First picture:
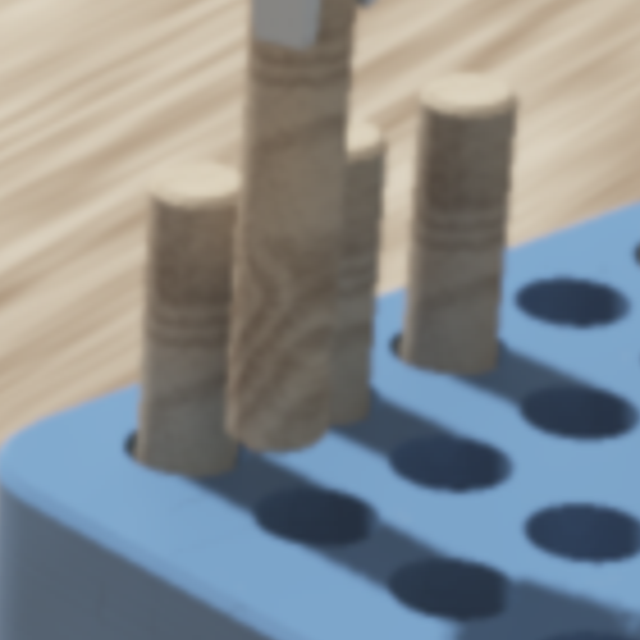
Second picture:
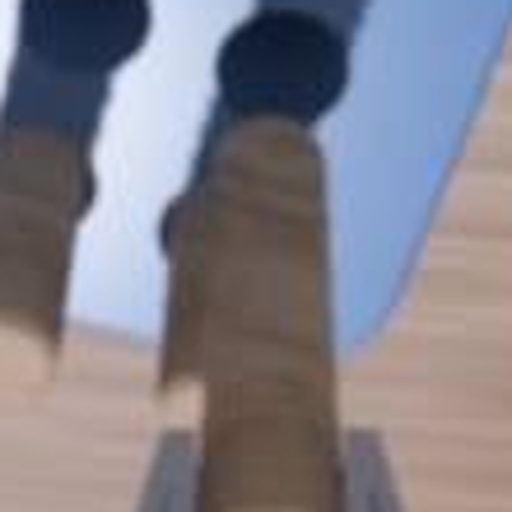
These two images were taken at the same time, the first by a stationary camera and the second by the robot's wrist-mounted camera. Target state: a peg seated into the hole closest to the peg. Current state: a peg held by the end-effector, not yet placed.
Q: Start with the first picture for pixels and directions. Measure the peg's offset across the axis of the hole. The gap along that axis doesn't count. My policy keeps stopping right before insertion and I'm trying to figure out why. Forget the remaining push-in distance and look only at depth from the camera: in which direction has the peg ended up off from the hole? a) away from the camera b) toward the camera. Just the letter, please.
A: a

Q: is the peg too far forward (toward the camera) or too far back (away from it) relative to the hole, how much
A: too far back, 3.5 mm

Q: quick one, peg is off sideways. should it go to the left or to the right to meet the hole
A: to the right
